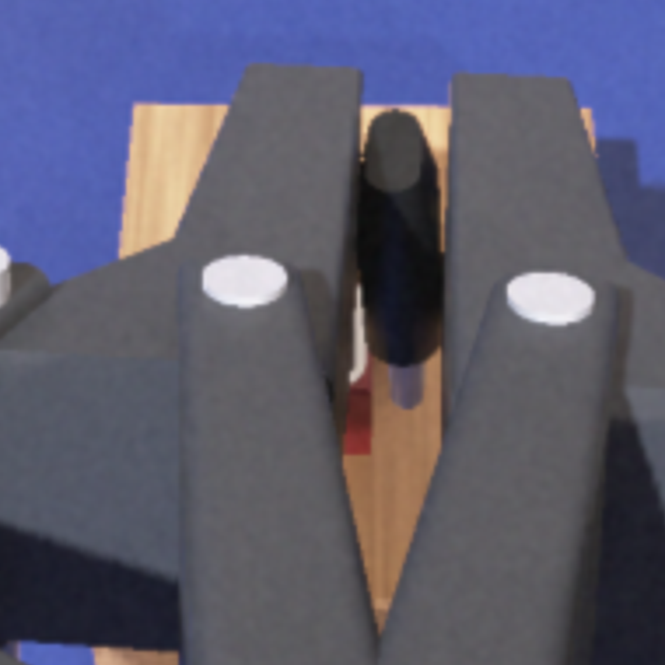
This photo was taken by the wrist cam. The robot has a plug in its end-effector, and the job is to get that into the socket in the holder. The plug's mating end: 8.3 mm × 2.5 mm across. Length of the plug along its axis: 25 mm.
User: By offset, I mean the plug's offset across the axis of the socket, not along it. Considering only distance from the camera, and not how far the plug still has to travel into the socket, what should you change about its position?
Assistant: Move it farther from the camera
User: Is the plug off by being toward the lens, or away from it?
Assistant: Toward the lens, 5.9 mm.
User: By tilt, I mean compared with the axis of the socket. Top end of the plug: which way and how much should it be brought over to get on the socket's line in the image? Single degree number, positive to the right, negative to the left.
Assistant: 3.5°
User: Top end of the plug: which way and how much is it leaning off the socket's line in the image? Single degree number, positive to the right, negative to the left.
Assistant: -3.5°
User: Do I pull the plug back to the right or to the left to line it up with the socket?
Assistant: left
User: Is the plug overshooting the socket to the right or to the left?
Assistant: right
